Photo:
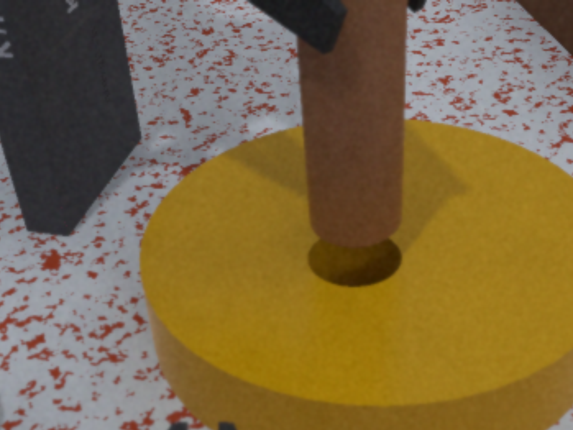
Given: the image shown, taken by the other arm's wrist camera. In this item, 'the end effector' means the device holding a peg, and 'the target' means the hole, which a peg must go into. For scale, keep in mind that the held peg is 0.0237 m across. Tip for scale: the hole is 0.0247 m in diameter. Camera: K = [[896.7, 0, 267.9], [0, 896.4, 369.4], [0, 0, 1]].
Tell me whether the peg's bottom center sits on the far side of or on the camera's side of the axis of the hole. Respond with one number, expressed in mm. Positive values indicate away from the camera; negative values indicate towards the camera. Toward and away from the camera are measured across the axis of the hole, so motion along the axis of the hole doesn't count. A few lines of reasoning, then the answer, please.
Bottom at x=355, y=223, hole at x=354, y=257
Gap along the axis ≈ 9.1 mm
Pushed straight in, it lands at x=355, y=251
Its miss has a component of 5.4 px away from the camera
Scale that way ≈ 2.31 px/mm
Offset = 5.4 / 2.31 = 2.3 mm
So: +2.3

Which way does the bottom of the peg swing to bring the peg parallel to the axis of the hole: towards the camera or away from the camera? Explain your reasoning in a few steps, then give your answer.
If it were straight, the peg would be seen about 55° from end-on
It's seen about 52° from end-on
Its tail end leans 55 - 52 = 3° towards the camera, so its bottom points away from the camera
So: towards

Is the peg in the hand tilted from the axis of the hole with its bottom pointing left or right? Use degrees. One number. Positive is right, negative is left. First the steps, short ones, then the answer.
Bottom at x=355, y=223
50 mm back along its center line: x=351, y=39
If it were straight, that would be at x=357, y=33
The difference has a component of 6.3 px left
At about 4.63 px/mm, that's 6.3 / 4.63 = 1.4 mm
Its tail end leans asin(1.4 / 50) = 2° that way, so its bottom points right
So: +2

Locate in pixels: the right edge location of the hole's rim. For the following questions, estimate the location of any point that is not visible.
x=401, y=257

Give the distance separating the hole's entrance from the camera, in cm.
23.8 cm
